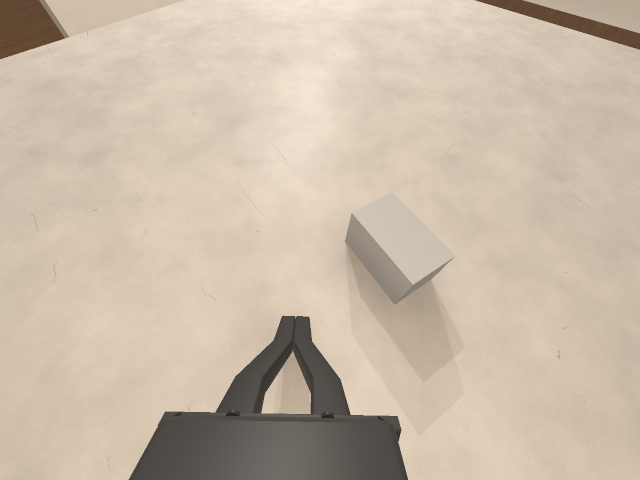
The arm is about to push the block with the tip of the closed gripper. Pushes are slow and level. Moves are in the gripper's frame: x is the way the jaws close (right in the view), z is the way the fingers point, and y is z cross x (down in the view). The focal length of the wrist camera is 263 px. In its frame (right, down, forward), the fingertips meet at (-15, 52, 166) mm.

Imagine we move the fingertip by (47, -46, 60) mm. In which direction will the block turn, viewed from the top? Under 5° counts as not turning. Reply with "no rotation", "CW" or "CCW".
CW

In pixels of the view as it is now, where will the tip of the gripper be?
(361, 225)

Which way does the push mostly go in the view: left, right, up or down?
up

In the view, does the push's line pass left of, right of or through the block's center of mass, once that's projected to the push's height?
Left of it

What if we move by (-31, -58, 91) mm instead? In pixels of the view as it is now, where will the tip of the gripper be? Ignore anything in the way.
(268, 197)

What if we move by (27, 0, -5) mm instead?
(338, 328)

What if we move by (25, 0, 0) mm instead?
(335, 323)

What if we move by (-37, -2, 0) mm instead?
(236, 317)
